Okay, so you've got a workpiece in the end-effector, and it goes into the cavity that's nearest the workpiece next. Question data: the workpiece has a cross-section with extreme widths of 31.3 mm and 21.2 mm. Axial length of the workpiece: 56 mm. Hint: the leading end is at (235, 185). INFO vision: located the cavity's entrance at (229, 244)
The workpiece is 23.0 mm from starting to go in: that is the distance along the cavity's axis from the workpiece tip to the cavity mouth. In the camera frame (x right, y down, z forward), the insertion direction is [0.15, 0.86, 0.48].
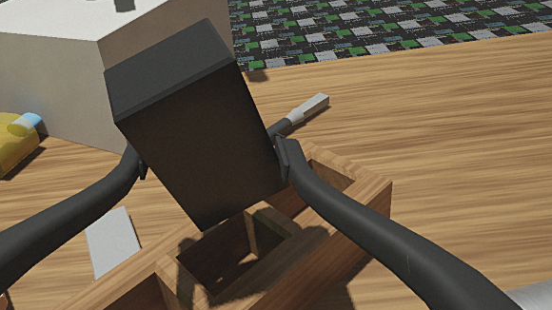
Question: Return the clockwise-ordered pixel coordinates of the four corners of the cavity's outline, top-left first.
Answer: (173, 253), (241, 204), (285, 235), (213, 293)
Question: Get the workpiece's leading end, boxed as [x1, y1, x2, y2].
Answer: [188, 145, 287, 229]
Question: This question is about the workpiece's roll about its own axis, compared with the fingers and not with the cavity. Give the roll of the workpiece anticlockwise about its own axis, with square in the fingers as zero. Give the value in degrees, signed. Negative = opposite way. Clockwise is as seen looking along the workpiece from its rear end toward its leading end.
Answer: 20
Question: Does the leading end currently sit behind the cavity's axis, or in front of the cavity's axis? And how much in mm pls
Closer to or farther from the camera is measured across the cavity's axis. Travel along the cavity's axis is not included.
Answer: behind, 3.1 mm
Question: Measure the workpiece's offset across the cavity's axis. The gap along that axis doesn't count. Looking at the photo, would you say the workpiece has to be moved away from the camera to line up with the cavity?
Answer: No
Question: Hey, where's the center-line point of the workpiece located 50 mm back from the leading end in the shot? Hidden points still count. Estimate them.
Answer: (173, 81)
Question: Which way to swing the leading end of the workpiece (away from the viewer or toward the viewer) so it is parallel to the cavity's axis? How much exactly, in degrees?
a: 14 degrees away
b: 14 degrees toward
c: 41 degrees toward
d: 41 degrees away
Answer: b
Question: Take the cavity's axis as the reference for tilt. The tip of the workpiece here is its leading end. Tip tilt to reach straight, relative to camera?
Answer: 14° toward the camera.
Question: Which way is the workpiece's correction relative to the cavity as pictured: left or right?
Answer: Left
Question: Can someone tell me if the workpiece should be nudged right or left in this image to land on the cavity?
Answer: It should be nudged left.
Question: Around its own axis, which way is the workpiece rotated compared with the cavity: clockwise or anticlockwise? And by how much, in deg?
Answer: clockwise, 24 degrees
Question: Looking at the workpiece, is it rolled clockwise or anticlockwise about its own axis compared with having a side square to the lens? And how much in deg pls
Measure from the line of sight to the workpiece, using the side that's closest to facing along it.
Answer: clockwise, 5 degrees
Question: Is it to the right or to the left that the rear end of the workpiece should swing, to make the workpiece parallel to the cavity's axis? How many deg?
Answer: right, 13 degrees
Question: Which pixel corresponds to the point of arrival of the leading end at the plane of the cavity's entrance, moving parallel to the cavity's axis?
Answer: (242, 235)
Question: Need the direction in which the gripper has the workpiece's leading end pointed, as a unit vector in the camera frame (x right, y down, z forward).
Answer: [0.35, 0.66, 0.66]
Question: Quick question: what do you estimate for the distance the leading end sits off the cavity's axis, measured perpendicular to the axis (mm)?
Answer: 6.1 mm
